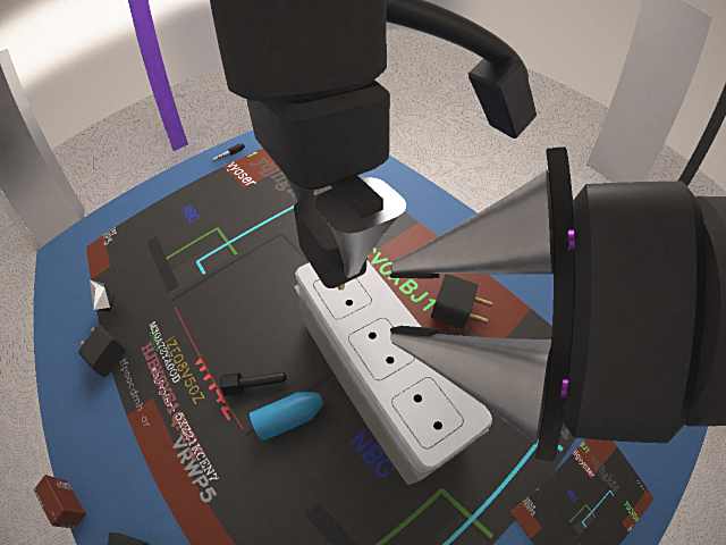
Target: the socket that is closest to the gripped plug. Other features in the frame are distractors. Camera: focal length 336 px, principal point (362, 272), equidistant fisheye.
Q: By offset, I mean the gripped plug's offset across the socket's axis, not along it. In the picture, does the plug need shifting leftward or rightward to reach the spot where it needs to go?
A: It needs shifting rightward.

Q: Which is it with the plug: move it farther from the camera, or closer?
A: Move it farther from the camera, 1.6 mm.

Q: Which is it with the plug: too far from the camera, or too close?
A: Too close to the camera, 1.6 mm.

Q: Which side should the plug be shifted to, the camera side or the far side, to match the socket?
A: The far side, 1.6 mm.

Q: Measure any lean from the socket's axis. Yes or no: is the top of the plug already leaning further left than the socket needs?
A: no

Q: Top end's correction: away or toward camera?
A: away

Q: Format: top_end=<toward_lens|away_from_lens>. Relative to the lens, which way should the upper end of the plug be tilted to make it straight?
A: top_end=away_from_lens
